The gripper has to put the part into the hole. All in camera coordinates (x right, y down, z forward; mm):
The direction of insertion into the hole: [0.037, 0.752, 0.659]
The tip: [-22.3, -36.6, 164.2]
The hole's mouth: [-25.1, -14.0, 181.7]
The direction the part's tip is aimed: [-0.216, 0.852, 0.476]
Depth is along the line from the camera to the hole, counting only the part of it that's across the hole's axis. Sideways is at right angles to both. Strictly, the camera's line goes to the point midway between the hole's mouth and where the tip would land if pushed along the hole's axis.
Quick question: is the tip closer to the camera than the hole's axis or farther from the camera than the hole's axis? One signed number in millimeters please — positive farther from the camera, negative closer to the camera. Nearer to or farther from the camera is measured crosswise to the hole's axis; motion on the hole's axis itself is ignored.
1.0
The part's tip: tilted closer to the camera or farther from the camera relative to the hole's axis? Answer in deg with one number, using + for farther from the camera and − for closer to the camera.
-9
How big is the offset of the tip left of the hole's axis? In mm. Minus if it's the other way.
-4.1
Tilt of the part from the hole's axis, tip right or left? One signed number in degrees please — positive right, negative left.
-17
